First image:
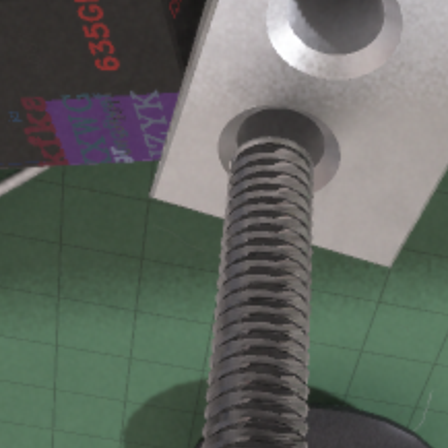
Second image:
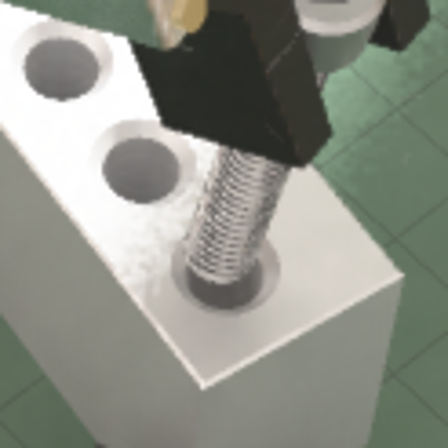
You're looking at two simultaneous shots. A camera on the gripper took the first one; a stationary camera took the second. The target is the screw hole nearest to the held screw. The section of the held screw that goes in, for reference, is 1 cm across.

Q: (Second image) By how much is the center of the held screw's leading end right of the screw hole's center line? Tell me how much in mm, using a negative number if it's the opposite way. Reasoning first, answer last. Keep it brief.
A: Leading end at [218, 253], screw hole at [225, 267]
Gap along the axis ≈ 3.2 mm
Pushed straight in, it lands at [216, 265]
Its miss has a component of 9.1 px left
Scale that way ≈ 7.46 px/mm
Offset = 9.1 / 7.46 = 1.2 mm
=> -1.2

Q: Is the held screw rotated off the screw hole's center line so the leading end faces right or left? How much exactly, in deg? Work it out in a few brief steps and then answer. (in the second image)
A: Leading end at [218, 253]
50 mm back along its center line: [294, 54]
If it were straight, that would be at [247, 47]
The difference has a component of 48.3 px right
At about 8.14 px/mm, that's 48.3 / 8.14 = 5.9 mm
Its back end leans asin(5.9 / 50) = 7° that way, so its leading end points left
=> left, 7 degrees
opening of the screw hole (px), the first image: [279, 153]
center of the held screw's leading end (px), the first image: [271, 163]
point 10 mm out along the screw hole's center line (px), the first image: [270, 210]
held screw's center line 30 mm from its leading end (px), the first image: [258, 387]
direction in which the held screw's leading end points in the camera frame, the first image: [-0.01, -0.73, 0.68]
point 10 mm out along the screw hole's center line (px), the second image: [230, 229]
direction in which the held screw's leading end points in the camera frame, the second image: [-0.08, 0.52, 0.85]
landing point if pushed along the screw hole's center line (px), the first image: [274, 146]

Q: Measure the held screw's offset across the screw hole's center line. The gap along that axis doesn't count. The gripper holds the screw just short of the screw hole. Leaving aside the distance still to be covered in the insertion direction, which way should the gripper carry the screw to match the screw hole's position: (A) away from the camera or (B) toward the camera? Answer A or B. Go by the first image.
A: A

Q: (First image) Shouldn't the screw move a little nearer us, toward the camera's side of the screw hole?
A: No
